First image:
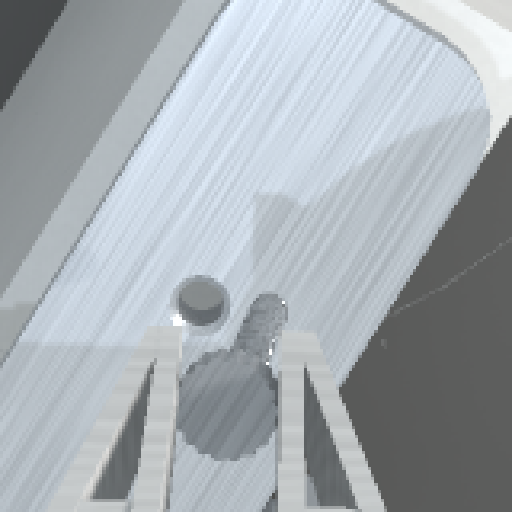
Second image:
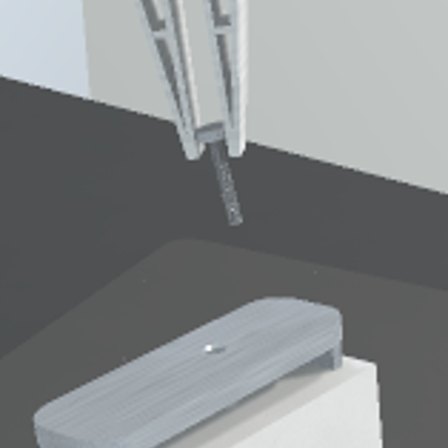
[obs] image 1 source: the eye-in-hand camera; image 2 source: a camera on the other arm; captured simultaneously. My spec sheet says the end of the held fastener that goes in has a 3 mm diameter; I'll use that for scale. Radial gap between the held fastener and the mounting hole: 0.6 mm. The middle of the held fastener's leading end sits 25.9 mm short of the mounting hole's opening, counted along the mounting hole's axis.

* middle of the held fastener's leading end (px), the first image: (269, 310)
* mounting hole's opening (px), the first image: (200, 306)
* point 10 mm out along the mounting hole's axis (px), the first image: (195, 342)
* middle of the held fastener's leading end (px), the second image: (236, 223)
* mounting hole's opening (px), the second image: (215, 349)
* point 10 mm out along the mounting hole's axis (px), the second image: (209, 306)
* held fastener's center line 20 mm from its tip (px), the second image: (212, 132)
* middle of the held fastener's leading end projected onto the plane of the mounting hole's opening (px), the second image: (249, 334)
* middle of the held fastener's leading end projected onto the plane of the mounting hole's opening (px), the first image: (271, 220)
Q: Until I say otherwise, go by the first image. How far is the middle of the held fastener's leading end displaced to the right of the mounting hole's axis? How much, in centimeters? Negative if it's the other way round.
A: 0.57
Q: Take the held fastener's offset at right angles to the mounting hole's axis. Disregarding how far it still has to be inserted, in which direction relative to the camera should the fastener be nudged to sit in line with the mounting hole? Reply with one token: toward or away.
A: away
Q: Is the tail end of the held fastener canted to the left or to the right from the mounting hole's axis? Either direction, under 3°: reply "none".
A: left
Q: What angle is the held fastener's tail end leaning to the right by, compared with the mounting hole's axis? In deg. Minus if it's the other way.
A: -8
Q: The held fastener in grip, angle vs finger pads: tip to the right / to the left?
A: right
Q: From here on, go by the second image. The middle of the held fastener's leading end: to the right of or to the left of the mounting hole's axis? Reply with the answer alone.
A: right
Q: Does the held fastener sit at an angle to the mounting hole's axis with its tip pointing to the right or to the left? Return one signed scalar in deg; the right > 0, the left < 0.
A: 8
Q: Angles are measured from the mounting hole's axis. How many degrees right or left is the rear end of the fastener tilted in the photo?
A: 8° left.
